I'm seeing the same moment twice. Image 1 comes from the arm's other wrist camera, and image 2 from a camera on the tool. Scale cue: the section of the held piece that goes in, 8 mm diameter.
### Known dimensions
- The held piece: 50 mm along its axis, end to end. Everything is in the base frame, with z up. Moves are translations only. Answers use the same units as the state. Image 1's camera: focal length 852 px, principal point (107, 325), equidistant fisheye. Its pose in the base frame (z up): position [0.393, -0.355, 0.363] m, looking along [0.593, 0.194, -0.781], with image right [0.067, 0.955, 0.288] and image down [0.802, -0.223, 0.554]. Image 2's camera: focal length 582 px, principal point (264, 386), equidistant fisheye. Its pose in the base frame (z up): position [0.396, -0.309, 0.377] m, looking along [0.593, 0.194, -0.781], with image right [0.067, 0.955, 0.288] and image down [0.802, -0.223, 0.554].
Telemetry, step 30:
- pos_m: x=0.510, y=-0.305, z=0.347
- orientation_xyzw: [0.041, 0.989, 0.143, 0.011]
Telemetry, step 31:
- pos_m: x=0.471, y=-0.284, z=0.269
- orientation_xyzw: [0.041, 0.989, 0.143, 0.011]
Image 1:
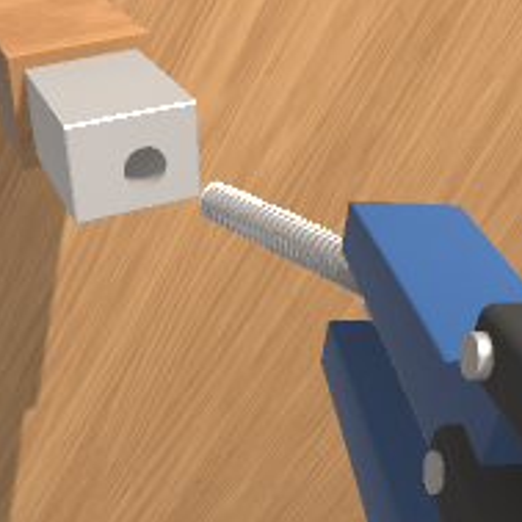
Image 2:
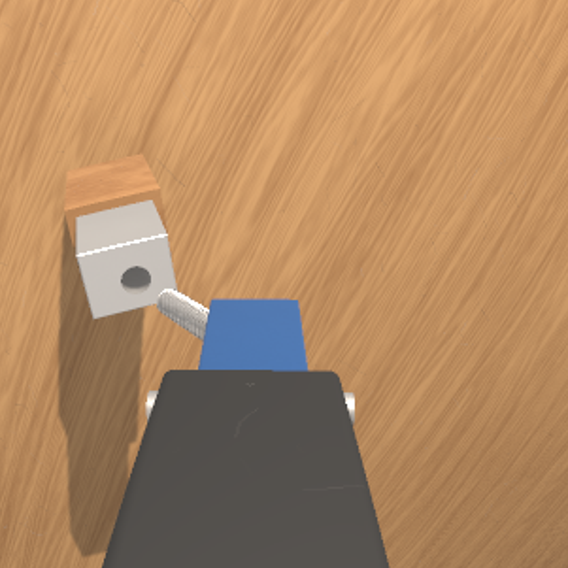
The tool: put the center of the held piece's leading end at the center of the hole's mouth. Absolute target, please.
x=0.471, y=-0.291, z=0.250

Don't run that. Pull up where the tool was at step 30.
x=0.510, y=-0.305, z=0.347
